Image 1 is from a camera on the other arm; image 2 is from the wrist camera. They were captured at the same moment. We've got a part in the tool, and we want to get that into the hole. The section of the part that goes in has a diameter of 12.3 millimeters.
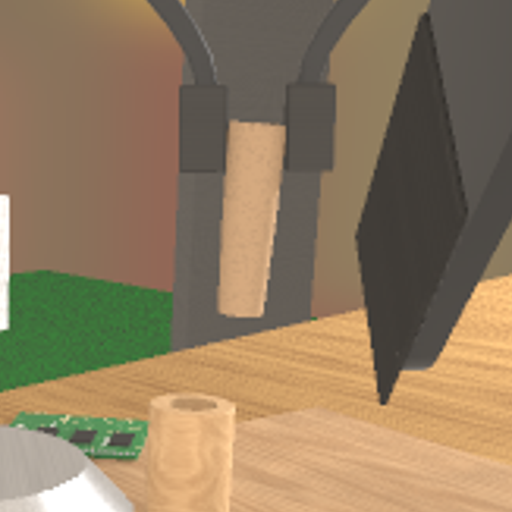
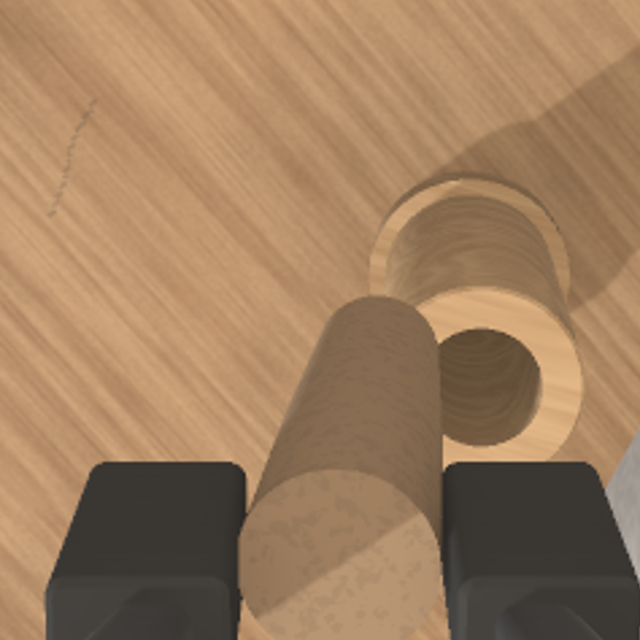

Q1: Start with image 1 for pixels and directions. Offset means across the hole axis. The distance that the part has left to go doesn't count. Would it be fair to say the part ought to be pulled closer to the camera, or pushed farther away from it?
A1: pushed
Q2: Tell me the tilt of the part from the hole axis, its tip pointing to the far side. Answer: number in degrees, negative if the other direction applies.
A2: -1
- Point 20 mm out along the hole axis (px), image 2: [488, 457]
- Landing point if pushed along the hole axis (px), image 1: [234, 418]
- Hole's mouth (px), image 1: [192, 404]
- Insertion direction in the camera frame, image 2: [0.04, -0.20, 0.98]
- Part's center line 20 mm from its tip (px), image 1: [248, 227]
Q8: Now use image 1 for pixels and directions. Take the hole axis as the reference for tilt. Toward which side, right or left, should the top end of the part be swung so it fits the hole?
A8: left
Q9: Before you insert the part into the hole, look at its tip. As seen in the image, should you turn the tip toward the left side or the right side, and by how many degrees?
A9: The right side, 2 degrees
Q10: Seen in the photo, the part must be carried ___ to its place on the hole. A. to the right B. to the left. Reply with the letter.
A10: B
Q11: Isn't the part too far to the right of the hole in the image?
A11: Yes
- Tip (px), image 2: [378, 353]
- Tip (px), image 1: [240, 313]
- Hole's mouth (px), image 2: [480, 387]
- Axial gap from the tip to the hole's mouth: 25.7 mm
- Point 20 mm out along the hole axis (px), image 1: [196, 325]
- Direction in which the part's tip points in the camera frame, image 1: [-0.07, 0.96, 0.27]
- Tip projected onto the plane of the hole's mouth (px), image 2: [384, 278]
